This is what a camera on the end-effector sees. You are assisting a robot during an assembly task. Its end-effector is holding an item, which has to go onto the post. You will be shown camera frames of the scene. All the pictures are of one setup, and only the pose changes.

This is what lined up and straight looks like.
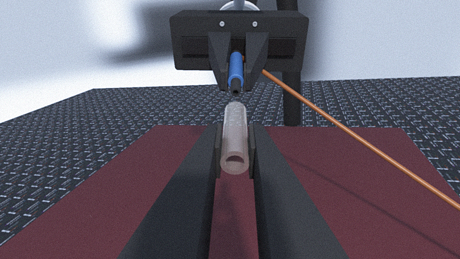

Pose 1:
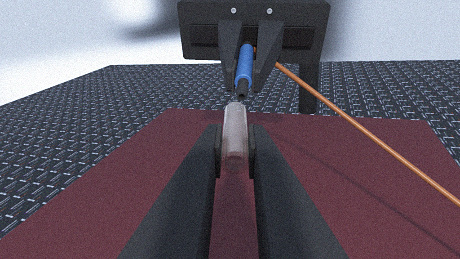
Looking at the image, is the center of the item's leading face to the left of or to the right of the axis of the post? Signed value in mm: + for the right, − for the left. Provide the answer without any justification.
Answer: -2.5
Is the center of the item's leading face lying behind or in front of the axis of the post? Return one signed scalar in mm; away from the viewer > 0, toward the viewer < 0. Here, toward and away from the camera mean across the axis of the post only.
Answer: 3.1
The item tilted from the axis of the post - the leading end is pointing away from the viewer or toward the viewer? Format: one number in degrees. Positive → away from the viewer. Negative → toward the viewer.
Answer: 5
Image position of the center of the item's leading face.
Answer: (235, 111)
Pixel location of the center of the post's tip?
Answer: (241, 96)

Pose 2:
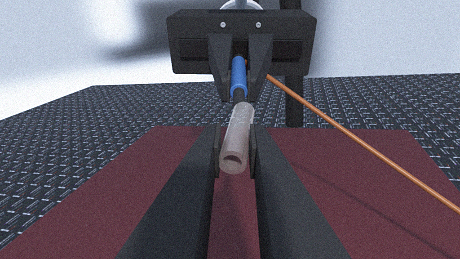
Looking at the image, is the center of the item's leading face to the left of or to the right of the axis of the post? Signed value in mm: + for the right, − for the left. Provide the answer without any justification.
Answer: 2.6
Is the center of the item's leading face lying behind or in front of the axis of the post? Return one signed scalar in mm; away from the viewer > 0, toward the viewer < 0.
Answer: 0.7
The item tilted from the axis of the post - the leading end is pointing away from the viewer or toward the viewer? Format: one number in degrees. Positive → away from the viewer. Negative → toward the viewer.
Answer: 1
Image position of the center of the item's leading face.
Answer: (243, 111)
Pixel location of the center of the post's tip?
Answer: (239, 105)

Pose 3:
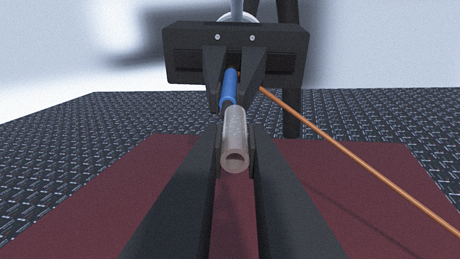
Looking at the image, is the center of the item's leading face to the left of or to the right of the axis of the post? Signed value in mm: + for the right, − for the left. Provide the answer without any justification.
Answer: 4.8
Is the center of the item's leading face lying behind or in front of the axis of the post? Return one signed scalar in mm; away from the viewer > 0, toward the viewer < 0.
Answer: -4.3
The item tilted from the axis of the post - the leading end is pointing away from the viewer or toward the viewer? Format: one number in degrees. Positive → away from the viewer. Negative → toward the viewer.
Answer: 3
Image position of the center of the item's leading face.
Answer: (235, 114)
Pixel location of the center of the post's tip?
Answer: (226, 118)

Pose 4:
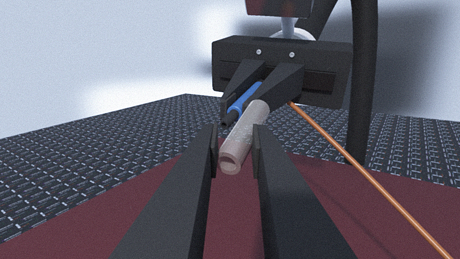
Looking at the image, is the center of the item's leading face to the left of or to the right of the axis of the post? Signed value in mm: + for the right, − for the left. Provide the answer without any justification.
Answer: 24.4
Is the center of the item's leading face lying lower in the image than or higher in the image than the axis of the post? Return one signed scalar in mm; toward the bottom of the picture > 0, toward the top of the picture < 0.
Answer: -17.8
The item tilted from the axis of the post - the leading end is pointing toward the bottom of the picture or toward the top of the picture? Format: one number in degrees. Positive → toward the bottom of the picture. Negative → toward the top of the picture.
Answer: -8
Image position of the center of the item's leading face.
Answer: (259, 109)
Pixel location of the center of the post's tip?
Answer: (223, 125)

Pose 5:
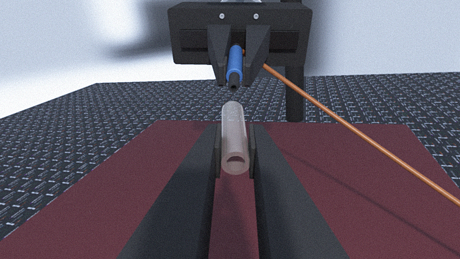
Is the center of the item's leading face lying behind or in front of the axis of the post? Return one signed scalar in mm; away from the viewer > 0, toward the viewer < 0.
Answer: 4.9
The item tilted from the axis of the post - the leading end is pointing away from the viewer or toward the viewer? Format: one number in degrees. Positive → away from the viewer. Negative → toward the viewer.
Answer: 1
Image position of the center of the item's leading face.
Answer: (232, 110)
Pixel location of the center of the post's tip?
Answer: (233, 87)

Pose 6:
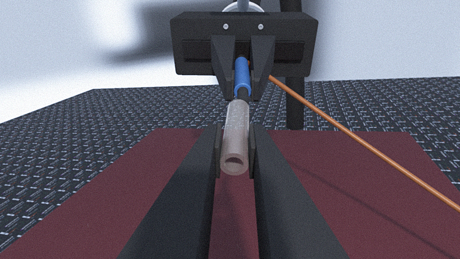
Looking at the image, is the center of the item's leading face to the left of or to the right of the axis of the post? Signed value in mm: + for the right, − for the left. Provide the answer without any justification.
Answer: -2.9
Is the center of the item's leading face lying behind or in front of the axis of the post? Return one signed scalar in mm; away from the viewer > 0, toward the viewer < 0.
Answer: -1.5
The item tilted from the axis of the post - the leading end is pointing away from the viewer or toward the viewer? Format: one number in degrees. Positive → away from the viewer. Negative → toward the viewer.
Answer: -3
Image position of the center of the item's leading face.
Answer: (238, 108)
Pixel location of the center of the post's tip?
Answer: (243, 104)

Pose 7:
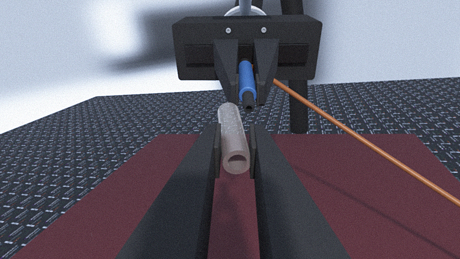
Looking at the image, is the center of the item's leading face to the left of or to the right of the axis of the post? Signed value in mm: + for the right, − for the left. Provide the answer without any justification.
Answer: -11.7
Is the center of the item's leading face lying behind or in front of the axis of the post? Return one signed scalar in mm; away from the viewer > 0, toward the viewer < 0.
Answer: 0.4
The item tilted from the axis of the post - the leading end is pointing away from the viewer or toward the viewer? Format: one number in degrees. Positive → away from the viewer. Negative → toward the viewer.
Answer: 0
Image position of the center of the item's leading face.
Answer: (228, 112)
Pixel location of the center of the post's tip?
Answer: (249, 108)
